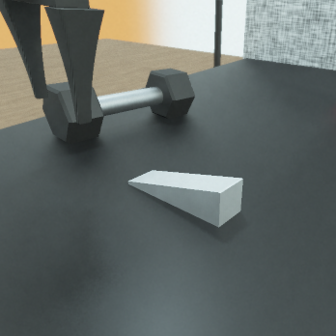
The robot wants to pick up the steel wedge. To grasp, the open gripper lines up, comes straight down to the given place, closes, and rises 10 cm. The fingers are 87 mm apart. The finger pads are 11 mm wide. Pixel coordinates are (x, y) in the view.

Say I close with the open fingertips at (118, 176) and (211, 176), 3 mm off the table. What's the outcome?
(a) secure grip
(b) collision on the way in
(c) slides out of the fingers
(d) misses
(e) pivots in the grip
c
